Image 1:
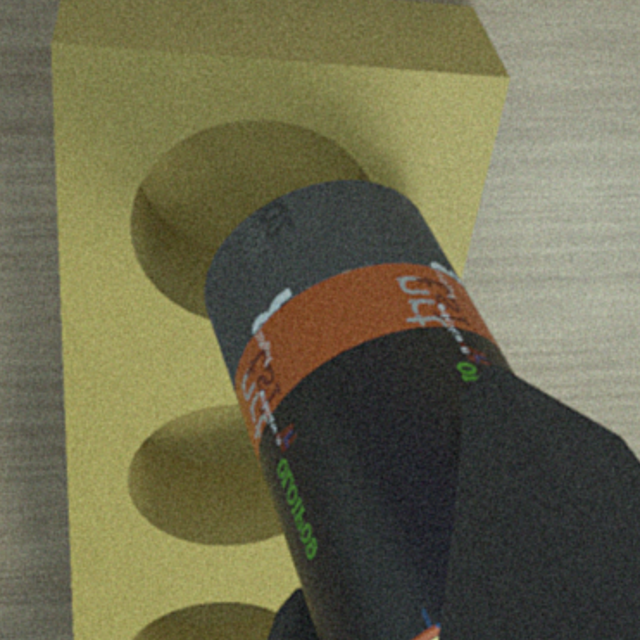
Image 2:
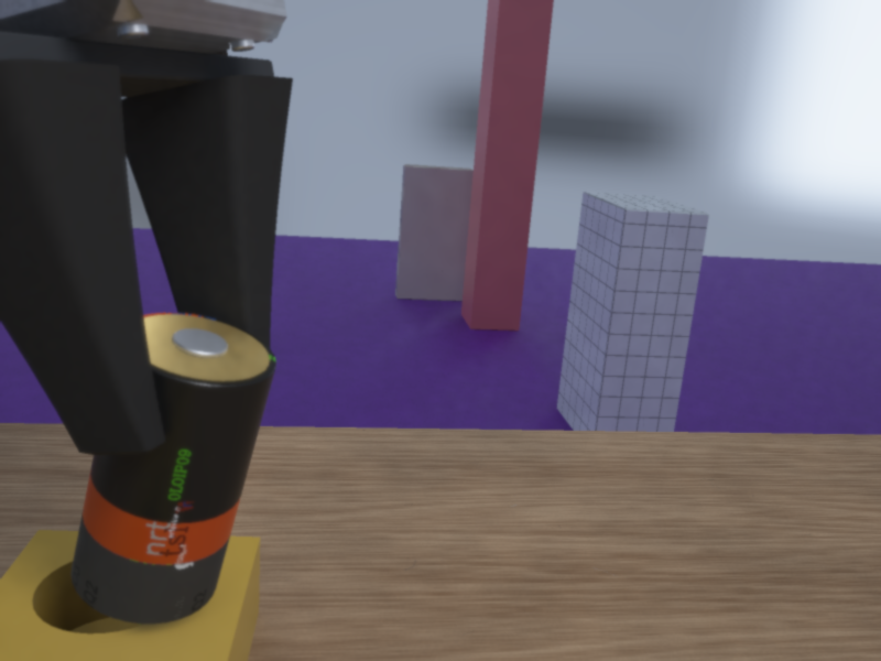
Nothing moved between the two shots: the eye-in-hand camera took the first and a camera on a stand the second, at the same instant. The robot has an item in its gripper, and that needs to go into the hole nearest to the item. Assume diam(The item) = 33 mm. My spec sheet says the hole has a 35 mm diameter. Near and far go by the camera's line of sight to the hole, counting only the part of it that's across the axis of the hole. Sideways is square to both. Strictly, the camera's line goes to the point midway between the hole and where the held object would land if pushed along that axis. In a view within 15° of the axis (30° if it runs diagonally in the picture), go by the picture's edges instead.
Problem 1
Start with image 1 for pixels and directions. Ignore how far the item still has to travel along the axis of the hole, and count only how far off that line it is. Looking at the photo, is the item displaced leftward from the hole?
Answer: No
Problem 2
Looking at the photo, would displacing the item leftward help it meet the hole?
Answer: Yes
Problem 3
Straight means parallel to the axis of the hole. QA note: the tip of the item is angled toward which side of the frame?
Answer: Left
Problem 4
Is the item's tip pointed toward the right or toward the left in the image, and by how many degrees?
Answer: Toward the left, 12°
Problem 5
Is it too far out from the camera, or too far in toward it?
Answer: Too far out from the camera, 4.4 mm.
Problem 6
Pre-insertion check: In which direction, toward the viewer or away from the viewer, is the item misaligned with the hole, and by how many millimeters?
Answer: Away from the viewer, 4.4 mm
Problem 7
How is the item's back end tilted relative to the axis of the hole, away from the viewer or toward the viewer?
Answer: Away
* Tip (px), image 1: [319, 272]
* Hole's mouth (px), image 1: [257, 230]
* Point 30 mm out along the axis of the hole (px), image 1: [270, 373]
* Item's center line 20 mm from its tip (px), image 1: [367, 377]
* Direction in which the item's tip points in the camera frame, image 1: [-0.34, -0.68, 0.65]
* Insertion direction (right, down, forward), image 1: [-0.14, -0.61, 0.78]
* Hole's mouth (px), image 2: [112, 588]
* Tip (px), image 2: [146, 574]
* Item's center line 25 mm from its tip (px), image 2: [166, 486]
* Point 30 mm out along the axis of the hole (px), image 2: [109, 474]
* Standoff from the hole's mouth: 5.8 mm
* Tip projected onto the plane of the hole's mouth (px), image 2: [146, 596]
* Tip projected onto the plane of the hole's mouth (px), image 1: [315, 248]
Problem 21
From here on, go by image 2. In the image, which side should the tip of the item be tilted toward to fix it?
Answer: Right
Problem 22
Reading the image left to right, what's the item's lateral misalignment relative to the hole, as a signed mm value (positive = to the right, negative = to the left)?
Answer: +7.5 mm
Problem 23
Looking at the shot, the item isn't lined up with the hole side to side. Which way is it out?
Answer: Right
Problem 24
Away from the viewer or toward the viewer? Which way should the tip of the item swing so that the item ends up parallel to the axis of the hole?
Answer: Toward
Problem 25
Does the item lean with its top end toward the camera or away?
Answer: toward
